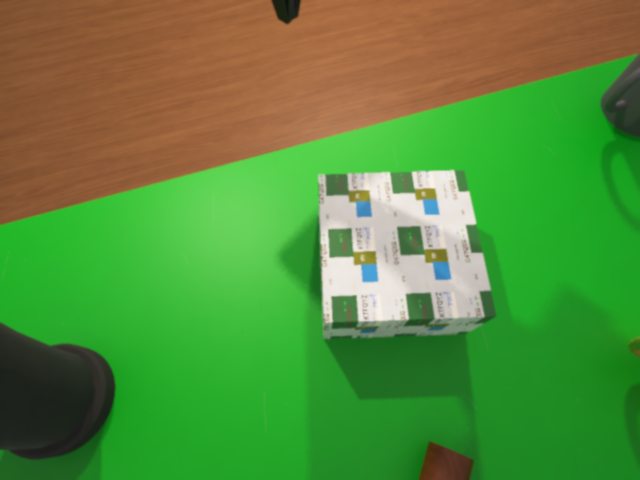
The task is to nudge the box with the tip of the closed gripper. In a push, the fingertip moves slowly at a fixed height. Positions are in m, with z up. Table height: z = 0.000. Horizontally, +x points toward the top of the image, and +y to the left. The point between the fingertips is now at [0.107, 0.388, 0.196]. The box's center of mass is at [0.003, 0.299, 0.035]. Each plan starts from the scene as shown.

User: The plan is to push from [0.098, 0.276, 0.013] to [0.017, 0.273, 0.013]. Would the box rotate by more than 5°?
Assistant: Yes

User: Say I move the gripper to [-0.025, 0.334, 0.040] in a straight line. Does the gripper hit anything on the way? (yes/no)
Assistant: yes

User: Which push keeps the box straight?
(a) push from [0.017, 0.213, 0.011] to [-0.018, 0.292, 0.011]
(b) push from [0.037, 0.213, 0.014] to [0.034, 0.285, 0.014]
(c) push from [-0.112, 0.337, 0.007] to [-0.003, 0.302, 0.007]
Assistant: (c)

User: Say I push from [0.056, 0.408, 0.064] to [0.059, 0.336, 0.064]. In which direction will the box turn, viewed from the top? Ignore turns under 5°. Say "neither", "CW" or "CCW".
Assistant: CW

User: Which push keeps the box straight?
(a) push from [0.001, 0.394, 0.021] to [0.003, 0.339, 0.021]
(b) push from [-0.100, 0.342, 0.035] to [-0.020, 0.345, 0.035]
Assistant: (a)

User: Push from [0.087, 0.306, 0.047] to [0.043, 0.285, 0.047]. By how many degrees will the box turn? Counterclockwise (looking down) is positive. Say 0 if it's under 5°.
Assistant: -12

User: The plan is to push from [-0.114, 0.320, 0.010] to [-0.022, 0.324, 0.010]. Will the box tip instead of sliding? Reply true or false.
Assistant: false
